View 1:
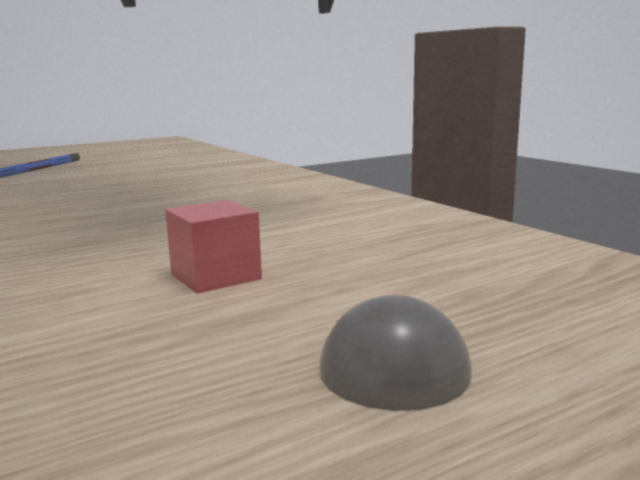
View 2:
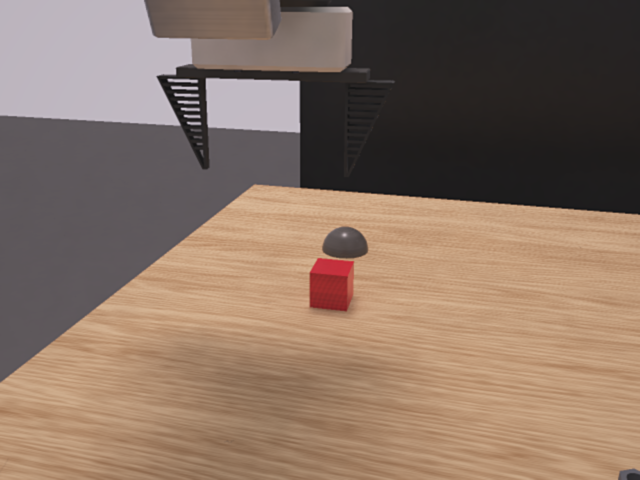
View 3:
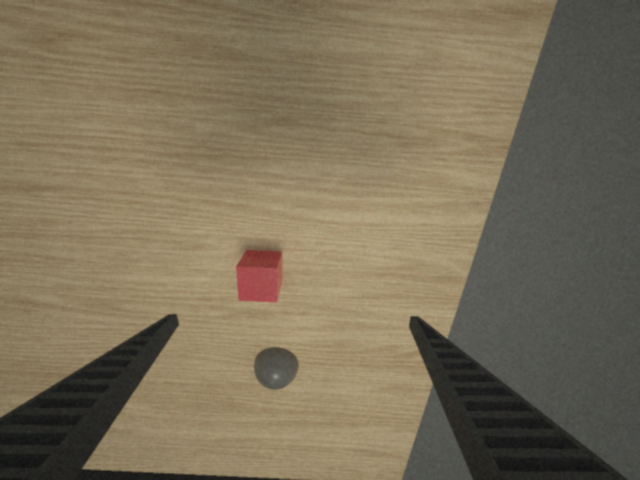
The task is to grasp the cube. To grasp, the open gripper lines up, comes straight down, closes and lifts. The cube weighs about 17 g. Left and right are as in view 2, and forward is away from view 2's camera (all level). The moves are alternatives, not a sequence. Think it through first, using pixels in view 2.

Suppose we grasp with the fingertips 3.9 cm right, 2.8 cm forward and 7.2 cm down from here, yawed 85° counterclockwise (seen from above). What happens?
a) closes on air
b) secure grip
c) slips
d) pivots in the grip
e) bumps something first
Open fingertips: (318, 286) and (348, 239)
Their height above the table: 3.0 cm
Way in: clear.
Between the pads: nothing. They close 0.3 cm short of it.
Answer: a

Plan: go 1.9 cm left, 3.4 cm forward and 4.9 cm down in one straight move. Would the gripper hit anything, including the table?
Path of the gripper's tip: (275, 172) to (253, 227)
Height above the table: 10.2 cm to 5.3 cm
Nothing is in the way.
Answer: No.

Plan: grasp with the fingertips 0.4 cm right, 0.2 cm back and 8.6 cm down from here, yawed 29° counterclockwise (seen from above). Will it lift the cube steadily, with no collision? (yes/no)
Open fingertips: (219, 308) and (344, 289)
Their height above the table: 1.5 cm
Way in: a finger hits the cube at (348, 274).
Answer: no
